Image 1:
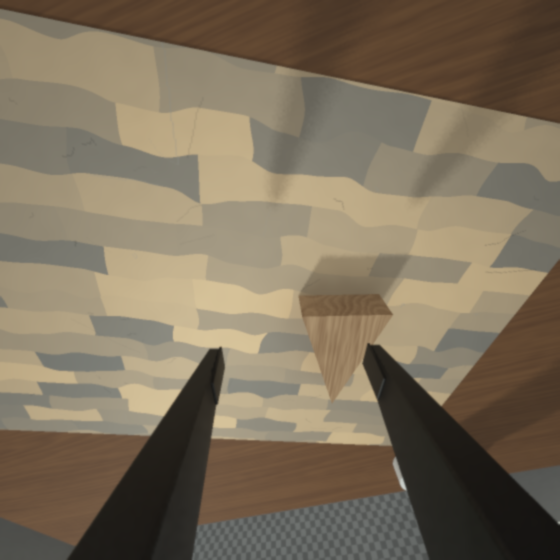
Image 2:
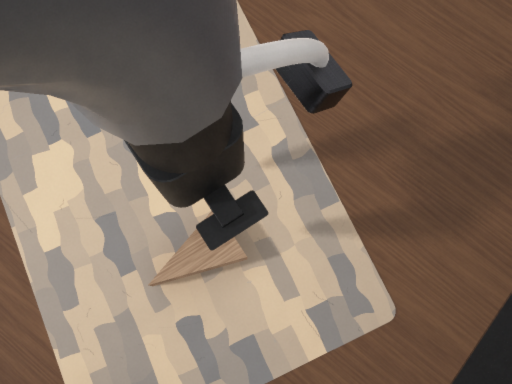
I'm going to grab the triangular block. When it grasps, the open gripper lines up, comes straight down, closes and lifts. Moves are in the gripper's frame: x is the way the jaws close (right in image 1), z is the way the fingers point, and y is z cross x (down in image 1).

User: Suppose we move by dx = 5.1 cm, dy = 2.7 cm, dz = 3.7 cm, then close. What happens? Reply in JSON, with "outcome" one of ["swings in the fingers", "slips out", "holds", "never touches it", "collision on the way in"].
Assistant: {"outcome": "collision on the way in"}

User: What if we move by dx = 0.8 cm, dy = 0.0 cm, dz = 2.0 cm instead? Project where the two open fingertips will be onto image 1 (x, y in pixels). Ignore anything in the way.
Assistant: (244, 327) and (365, 324)

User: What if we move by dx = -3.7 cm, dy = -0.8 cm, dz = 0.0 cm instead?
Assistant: (137, 346) and (285, 343)

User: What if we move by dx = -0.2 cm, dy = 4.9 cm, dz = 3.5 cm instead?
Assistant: (237, 367) and (332, 364)

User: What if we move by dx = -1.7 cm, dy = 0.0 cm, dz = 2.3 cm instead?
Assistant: (199, 323) and (320, 321)
